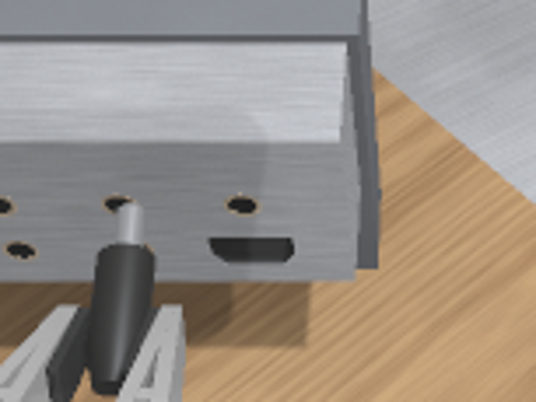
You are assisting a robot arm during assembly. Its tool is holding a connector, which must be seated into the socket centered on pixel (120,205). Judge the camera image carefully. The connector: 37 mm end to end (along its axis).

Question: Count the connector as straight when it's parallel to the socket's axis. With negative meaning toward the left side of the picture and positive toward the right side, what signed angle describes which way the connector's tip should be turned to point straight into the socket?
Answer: +4°
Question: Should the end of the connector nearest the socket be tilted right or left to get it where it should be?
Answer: right
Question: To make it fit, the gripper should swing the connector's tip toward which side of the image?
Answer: Right
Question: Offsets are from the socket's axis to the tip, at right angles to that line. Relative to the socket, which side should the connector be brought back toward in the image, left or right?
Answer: Left
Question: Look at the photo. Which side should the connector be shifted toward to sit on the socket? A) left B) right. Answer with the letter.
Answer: A
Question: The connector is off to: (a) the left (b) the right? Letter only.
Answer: b
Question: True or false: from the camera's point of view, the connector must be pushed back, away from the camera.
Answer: True
